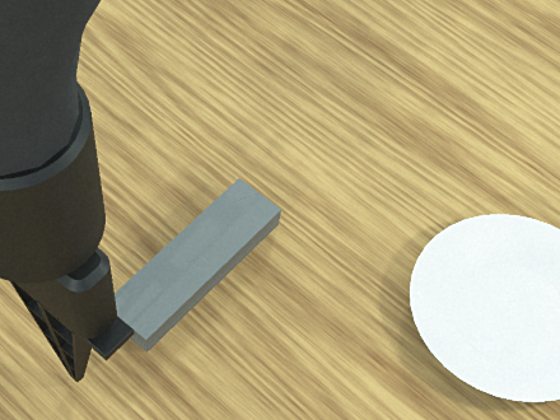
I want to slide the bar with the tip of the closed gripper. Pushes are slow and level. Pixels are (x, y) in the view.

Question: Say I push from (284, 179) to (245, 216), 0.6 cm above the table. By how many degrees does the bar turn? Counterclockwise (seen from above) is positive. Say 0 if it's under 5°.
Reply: 0
